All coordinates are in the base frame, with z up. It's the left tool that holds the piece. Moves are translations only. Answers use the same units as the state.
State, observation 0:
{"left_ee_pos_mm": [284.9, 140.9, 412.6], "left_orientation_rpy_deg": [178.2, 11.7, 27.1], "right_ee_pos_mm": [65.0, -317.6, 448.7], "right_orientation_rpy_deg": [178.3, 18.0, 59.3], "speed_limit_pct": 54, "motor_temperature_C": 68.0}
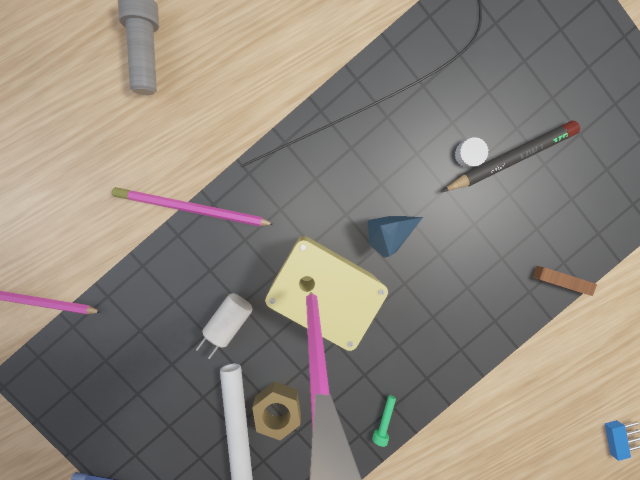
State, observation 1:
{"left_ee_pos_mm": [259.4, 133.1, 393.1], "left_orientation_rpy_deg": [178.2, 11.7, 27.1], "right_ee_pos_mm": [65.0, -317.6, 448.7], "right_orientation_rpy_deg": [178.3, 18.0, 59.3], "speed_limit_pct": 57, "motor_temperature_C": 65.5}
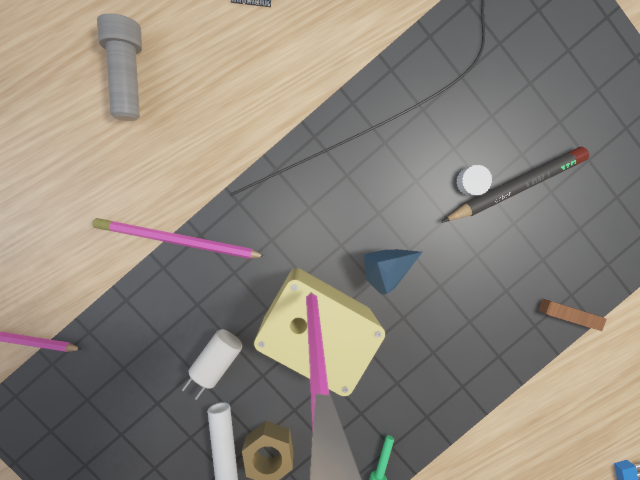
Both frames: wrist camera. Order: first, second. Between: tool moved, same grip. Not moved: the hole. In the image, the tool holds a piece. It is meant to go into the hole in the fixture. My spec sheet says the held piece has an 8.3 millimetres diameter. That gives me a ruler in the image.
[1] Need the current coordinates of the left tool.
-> [259.4, 133.1, 393.1]
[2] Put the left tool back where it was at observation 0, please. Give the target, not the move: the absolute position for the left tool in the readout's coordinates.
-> [284.9, 140.9, 412.6]
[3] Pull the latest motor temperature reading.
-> 65.5 C
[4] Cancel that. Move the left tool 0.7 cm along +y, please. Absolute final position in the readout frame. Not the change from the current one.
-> [259.4, 140.1, 393.1]
